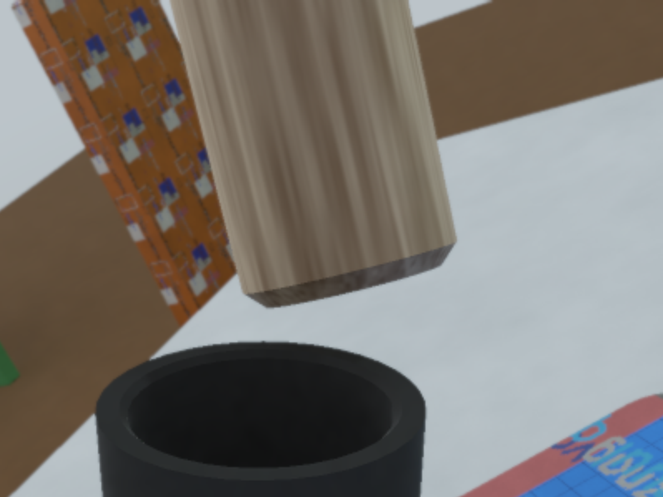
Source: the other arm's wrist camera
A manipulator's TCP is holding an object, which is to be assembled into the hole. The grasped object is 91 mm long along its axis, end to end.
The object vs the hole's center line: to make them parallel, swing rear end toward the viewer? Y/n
Yes

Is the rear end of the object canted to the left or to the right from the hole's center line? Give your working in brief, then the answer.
Tip at [353, 285]
20 mm back along its center line: [308, 88]
If it were straight, that would be at [359, 84]
The difference has a component of 49.8 px to the left
At about 10.21 px/mm, that's 49.8 / 10.21 = 4.9 mm
Its rear end leans asin(4.9 / 20) = 14° that way, so its tip points to the right
Answer: Left

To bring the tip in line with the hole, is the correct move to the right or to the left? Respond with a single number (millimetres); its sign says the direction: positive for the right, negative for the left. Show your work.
Tip at [353, 285], hole at [261, 402]
Gap along the axis ≈ 6.0 mm
Pushed straight in, it lands at [351, 339]
Its miss has a component of 89.3 px to the right
Scale that way ≈ 9.92 px/mm
Offset = 89.3 / 9.92 = 9.0 mm
Answer: -9.0

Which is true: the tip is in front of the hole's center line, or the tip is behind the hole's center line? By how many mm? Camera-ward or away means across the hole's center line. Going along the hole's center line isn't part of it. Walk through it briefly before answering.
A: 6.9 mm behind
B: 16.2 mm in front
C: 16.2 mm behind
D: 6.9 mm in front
Tip at [353, 285], hole at [261, 402]
Gap along the axis ≈ 6.0 mm
Pushed straight in, it lands at [351, 339]
Its miss has a component of 63.2 px away from the viewer
Scale that way ≈ 3.9 px/mm
Offset = 63.2 / 3.9 = 16.2 mm
Answer: C

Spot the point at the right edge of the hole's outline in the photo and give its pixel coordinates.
[394, 403]

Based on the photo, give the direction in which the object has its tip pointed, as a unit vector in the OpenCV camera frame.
[0.24, 0.94, 0.23]

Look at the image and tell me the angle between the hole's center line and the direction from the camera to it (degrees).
65
